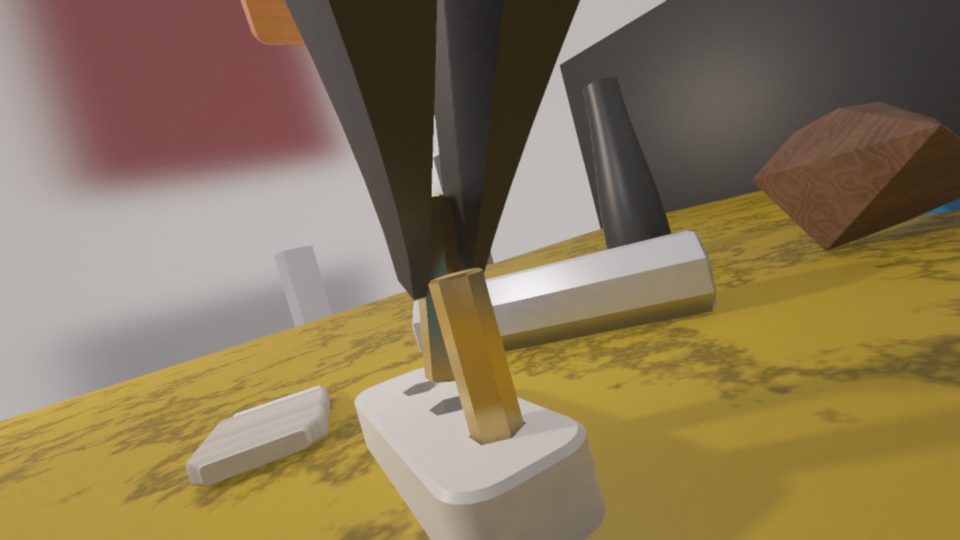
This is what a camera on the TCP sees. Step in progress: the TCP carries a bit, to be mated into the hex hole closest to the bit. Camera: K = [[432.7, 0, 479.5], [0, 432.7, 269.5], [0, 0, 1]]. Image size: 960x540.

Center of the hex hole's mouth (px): (451, 404)
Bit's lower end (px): (447, 378)
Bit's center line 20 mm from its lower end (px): (438, 272)
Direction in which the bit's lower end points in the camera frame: [0.09, 1.00, -0.03]
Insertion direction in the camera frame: [0.26, 0.96, 0.06]
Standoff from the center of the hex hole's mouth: 4.9 mm
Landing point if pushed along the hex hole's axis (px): (453, 402)
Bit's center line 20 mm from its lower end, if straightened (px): (418, 276)
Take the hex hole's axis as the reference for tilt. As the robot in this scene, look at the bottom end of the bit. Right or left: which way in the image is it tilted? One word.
left
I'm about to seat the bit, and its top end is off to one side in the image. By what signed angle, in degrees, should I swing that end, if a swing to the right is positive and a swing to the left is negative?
-10.6°
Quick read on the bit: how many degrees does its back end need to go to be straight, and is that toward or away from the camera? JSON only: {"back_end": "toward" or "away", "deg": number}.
{"back_end": "toward", "deg": 3.5}
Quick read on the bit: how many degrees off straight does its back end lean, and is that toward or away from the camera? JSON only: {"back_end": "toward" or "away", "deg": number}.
{"back_end": "away", "deg": 3.5}
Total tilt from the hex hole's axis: 11.2°
